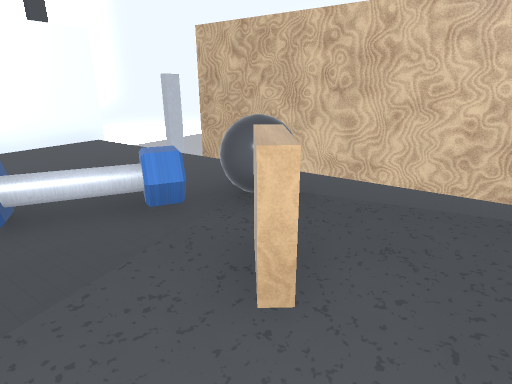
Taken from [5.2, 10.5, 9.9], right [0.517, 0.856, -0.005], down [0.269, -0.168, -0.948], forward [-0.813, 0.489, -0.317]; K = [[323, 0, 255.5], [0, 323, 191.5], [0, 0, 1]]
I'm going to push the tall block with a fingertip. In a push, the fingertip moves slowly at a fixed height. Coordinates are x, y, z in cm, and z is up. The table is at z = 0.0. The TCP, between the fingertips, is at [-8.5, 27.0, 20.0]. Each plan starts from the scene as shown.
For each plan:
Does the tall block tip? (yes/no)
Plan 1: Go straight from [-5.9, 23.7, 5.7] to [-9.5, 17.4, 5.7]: yes
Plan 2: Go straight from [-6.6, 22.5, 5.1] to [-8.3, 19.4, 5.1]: yes
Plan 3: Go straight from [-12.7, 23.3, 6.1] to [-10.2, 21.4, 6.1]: no
